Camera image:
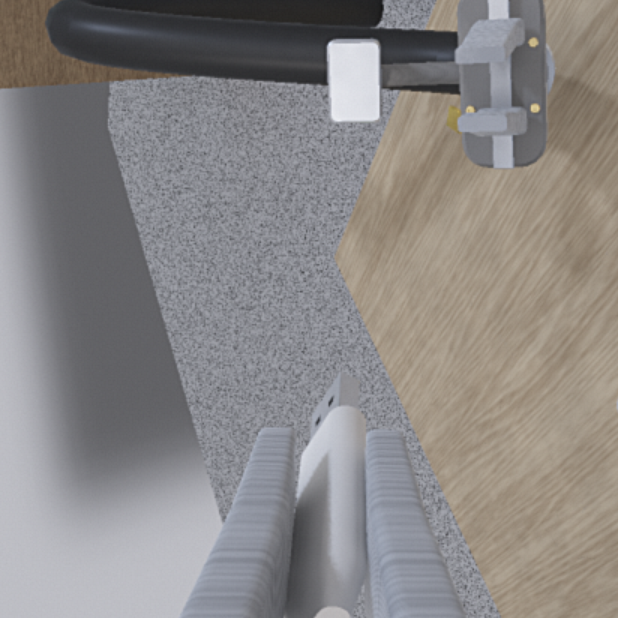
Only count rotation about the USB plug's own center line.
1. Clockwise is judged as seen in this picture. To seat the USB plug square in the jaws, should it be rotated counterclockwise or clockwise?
counterclockwise
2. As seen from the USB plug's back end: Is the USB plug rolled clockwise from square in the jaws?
yes
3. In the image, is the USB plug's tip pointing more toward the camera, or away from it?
away
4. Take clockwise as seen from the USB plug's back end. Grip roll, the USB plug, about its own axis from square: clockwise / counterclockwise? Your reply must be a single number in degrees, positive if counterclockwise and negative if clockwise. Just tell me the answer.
-27
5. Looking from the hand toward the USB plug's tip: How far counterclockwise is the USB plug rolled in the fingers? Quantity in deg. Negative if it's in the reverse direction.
-27
